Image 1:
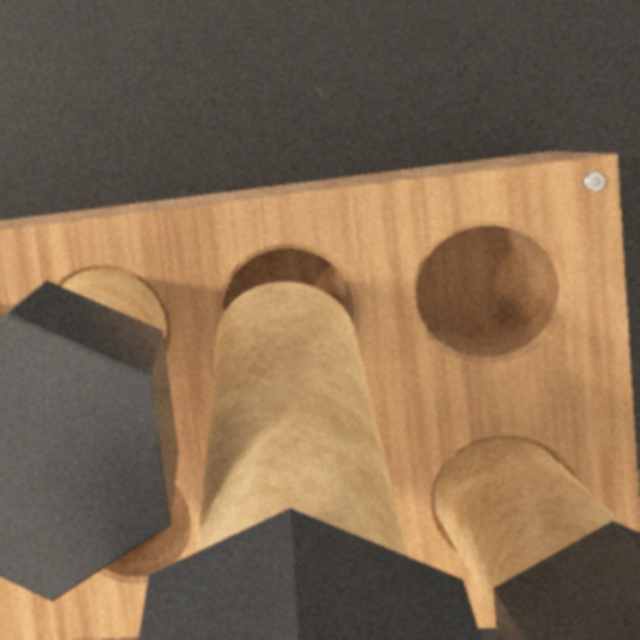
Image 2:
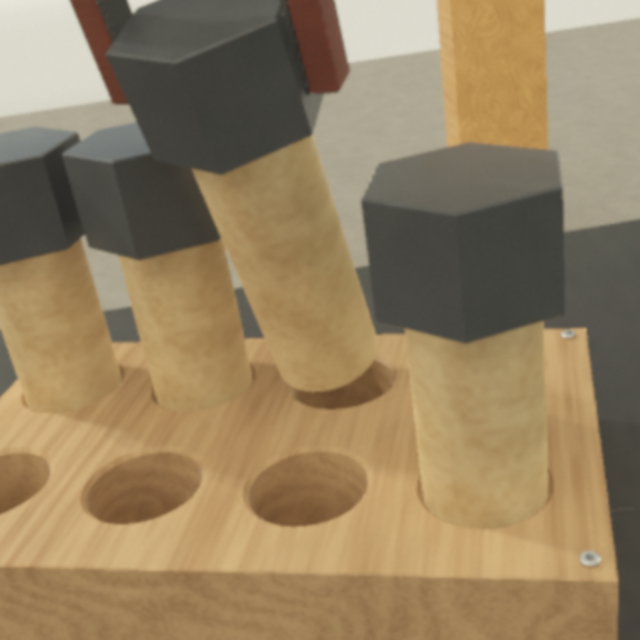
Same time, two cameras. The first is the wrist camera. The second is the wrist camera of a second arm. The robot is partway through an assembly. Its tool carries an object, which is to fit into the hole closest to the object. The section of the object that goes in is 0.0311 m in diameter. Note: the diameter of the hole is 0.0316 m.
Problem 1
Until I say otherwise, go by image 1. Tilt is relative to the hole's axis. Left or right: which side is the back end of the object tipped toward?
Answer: Left

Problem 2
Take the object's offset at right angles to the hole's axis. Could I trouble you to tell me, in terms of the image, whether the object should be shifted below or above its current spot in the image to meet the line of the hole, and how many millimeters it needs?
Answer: Above, 4.4 mm

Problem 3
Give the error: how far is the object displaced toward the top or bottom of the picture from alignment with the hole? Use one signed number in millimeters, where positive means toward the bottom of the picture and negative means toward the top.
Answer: +4.4 mm

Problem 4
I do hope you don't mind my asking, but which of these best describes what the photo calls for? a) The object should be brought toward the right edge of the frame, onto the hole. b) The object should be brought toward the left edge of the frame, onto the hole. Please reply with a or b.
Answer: a

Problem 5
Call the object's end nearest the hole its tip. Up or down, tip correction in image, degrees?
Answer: Down 15.6°

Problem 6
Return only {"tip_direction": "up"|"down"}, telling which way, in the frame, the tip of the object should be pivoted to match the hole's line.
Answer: {"tip_direction": "down"}

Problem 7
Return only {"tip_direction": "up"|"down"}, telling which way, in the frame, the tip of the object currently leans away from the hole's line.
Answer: {"tip_direction": "up"}
